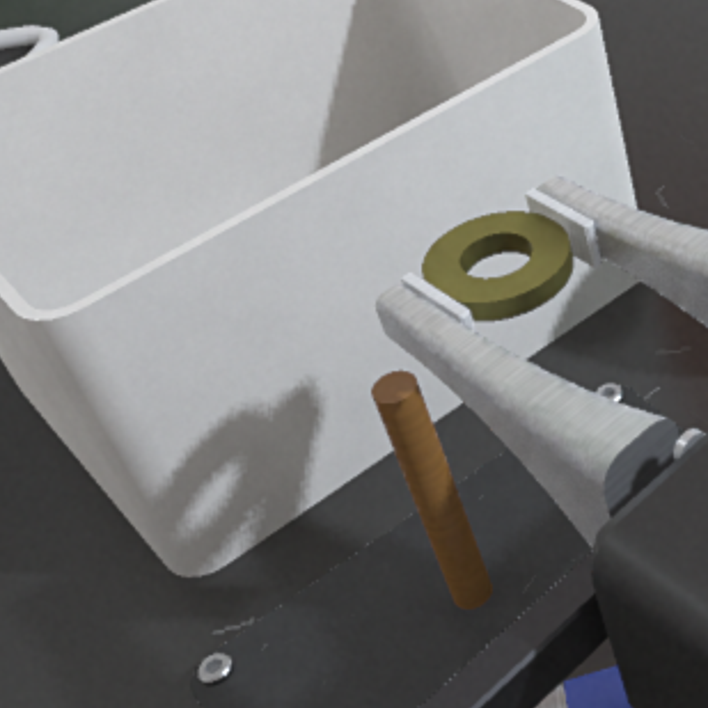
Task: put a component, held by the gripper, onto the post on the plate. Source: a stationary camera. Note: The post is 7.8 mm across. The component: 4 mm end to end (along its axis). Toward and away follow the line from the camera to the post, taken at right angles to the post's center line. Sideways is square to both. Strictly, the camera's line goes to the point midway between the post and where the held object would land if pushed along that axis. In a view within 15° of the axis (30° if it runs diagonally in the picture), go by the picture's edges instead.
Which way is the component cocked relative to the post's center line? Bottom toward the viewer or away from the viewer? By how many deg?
toward, 2 degrees
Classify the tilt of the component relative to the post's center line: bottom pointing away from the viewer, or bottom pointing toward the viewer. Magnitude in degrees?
toward, 2 degrees
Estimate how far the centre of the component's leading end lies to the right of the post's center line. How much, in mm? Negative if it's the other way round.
23
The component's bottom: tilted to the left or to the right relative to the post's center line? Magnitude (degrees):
left, 1 degree
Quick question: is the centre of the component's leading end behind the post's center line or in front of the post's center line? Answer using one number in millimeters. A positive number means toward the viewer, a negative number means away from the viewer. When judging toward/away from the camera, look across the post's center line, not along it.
0
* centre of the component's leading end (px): (501, 275)
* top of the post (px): (394, 386)
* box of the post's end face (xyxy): [371, 370, 416, 403]
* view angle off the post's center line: 48 degrees
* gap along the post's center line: 16 mm
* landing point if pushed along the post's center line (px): (521, 342)
